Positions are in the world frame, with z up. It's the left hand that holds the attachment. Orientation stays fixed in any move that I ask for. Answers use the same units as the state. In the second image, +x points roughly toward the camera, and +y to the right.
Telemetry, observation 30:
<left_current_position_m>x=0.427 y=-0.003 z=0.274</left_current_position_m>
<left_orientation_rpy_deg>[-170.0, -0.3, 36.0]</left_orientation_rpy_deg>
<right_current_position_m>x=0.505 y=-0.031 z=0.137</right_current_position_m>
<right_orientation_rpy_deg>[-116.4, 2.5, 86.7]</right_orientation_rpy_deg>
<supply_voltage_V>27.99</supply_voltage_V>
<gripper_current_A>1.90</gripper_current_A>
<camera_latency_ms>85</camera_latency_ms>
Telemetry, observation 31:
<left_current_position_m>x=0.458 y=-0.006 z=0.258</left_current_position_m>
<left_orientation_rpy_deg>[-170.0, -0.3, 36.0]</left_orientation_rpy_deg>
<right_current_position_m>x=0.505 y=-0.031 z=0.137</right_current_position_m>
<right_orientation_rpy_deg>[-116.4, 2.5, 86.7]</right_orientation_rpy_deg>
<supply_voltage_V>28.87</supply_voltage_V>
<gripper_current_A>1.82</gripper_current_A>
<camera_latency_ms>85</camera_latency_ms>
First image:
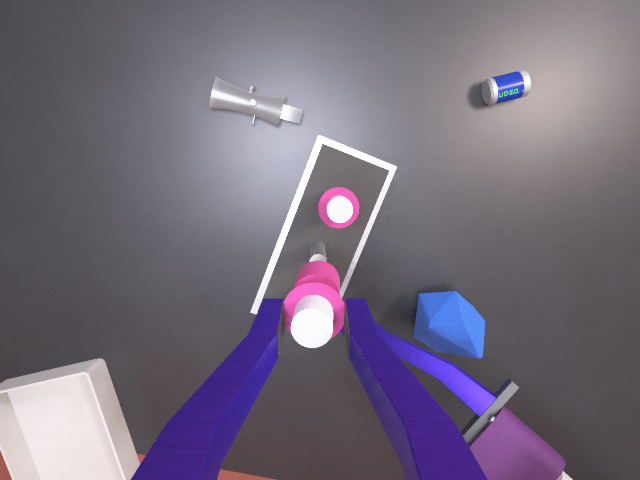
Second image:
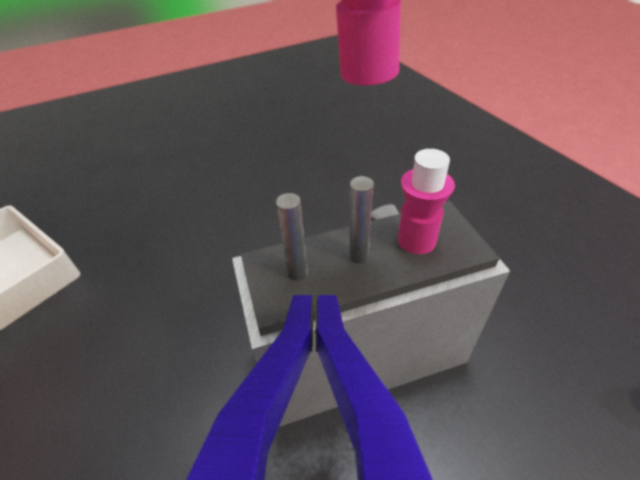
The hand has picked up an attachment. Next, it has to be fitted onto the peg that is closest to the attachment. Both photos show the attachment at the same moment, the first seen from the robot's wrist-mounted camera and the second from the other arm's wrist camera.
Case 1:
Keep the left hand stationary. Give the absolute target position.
x=0.458 y=-0.006 z=0.258
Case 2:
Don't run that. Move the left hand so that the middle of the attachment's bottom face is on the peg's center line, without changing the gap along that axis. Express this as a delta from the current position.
x=0.001 y=-0.001 z=0.000
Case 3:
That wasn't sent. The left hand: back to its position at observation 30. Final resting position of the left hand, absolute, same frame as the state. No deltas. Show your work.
Now at x=0.458 y=-0.006 z=0.258
Move by x=-0.031 y=0.003 z=0.016
x: 0.458 - 0.031 = 0.427
y: -0.006 + 0.003 = -0.003
z: 0.258 + 0.016 = 0.274
Answer: x=0.427 y=-0.003 z=0.274
